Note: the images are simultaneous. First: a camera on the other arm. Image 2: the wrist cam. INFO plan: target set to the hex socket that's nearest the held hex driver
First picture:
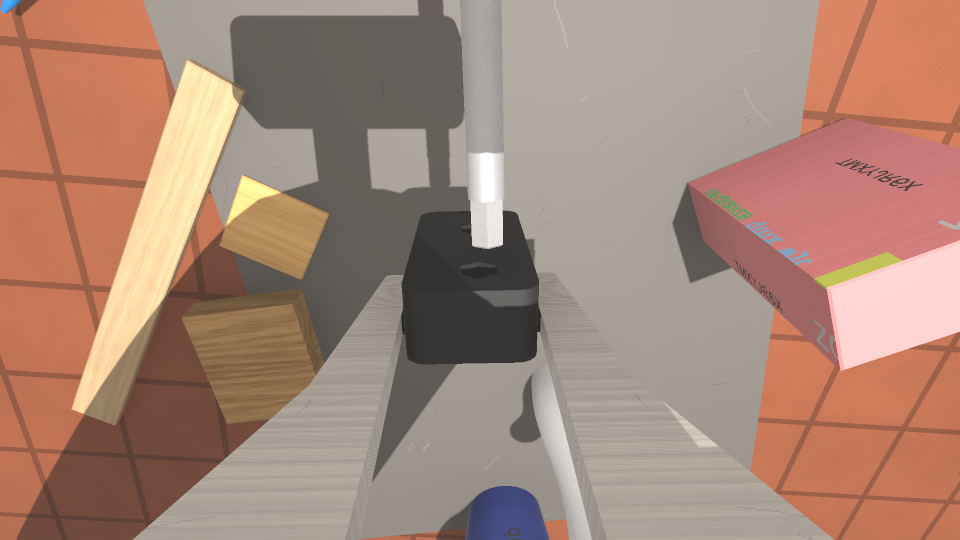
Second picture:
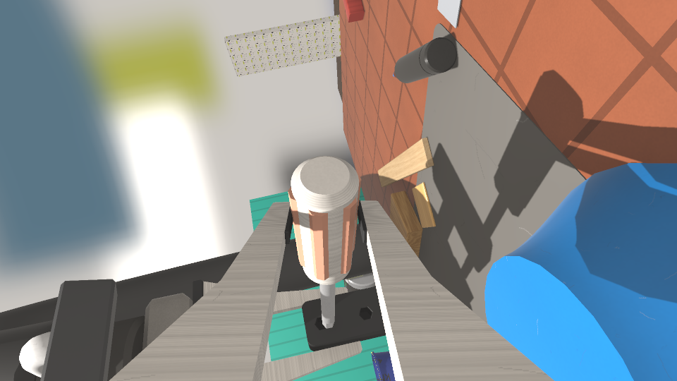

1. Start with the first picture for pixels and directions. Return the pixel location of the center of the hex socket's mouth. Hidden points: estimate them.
(478, 269)
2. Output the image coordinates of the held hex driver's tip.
(487, 244)
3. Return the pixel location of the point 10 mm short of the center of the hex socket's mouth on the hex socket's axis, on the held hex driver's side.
(478, 223)
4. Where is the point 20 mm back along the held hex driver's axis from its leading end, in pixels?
(484, 148)
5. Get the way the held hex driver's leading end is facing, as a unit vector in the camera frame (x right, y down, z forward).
[0.04, 0.93, 0.37]
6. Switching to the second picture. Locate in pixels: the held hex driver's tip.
(328, 322)
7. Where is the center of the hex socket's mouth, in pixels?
(321, 323)
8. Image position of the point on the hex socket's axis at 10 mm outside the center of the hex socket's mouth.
(321, 318)
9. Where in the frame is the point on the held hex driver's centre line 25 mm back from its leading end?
(328, 308)
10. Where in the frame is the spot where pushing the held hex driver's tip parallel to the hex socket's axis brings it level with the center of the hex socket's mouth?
(328, 324)
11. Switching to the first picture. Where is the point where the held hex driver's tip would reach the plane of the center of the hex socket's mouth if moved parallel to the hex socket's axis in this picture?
(487, 263)
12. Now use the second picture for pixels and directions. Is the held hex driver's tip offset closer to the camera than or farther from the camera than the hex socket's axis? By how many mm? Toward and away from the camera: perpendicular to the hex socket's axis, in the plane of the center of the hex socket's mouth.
1.5 mm closer
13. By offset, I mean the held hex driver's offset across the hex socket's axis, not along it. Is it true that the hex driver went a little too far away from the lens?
No
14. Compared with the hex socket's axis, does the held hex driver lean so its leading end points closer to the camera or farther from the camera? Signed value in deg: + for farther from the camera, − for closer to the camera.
-1
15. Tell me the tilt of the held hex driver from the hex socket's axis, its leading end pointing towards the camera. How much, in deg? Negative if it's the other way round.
1
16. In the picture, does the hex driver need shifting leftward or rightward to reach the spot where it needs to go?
It needs shifting leftward.
